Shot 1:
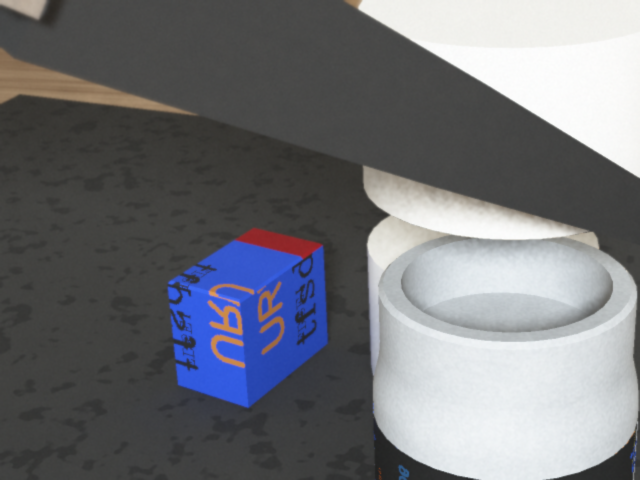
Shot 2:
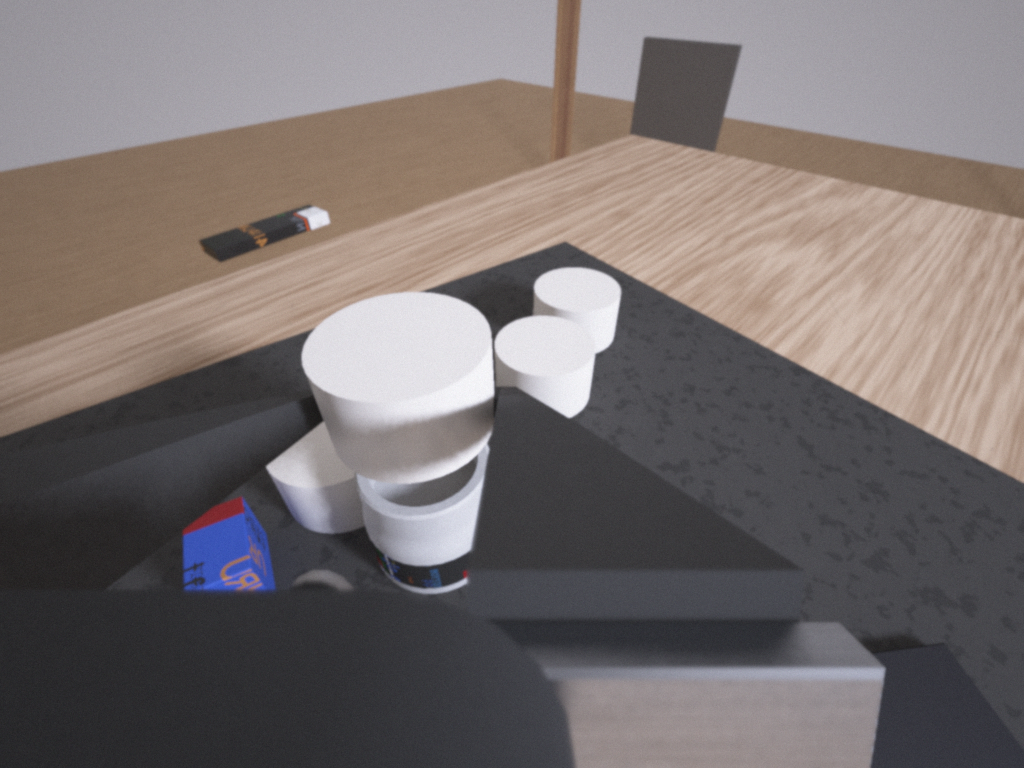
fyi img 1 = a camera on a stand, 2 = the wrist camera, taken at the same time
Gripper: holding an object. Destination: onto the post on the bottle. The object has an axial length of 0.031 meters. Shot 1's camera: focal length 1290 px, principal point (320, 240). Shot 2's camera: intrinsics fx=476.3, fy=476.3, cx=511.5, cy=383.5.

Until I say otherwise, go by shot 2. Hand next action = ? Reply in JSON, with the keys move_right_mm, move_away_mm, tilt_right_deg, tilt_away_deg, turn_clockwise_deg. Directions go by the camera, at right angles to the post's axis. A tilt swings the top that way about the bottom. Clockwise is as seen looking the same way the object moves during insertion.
{"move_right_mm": 0.0, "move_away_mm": -0.1, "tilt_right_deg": 0, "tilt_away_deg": 0, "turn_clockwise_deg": 0}
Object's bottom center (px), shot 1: (508, 180)
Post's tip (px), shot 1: (505, 281)
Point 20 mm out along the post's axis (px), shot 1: (507, 178)
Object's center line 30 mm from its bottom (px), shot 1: (512, 11)
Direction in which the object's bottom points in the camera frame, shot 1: [0.04, 0.91, 0.42]
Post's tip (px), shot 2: (422, 459)
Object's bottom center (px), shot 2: (415, 419)
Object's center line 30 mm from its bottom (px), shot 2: (399, 342)
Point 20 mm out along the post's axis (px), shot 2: (414, 419)
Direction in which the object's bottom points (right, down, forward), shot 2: [0.01, 0.76, 0.66]
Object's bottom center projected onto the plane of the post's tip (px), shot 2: (422, 459)
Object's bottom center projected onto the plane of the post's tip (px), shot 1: (506, 280)
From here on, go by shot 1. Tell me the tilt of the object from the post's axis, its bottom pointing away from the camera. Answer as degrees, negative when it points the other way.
-1
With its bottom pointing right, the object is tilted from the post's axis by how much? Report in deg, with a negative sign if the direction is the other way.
0
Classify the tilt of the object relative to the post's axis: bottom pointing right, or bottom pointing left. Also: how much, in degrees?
0°
